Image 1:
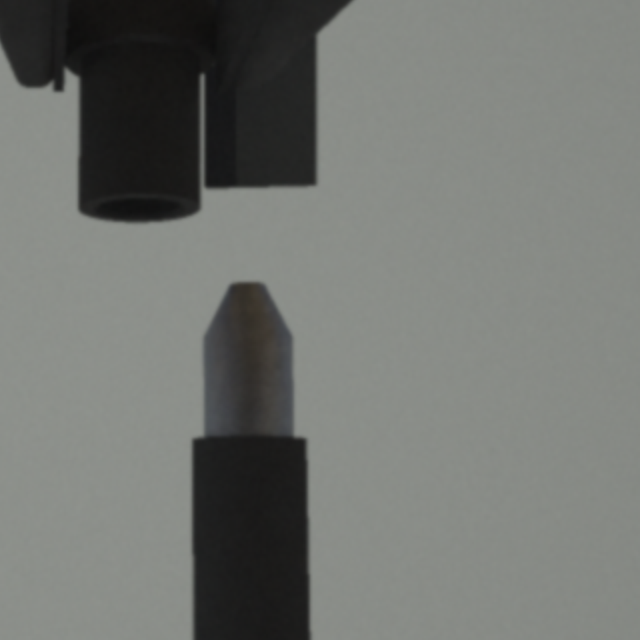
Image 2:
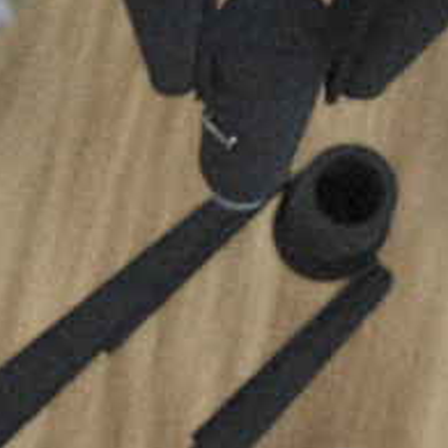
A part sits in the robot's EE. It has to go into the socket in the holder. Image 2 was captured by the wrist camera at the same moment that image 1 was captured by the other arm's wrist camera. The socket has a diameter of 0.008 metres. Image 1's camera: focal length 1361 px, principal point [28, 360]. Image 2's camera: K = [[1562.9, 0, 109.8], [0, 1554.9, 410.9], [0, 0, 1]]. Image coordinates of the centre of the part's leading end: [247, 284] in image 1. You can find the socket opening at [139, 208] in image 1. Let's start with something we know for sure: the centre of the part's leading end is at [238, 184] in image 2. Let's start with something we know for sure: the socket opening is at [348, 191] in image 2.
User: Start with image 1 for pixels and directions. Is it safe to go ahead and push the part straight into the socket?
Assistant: No. Shift the part 9.7 mm to the left and 9.5 mm away from the viewer. Then guide it straight in.
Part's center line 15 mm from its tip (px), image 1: [249, 457]
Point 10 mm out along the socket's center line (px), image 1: [139, 312]
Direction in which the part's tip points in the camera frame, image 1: [0.01, -0.99, 0.13]
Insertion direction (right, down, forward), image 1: [0.01, -0.99, 0.12]
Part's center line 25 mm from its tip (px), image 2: [251, 130]
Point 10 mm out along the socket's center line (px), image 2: [360, 172]
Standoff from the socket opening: 9.2 mm
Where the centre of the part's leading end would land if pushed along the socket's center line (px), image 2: [234, 201]
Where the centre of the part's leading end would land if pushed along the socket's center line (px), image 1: [246, 181]
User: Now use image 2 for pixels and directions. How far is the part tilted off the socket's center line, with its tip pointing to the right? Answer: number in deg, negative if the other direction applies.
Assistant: 0
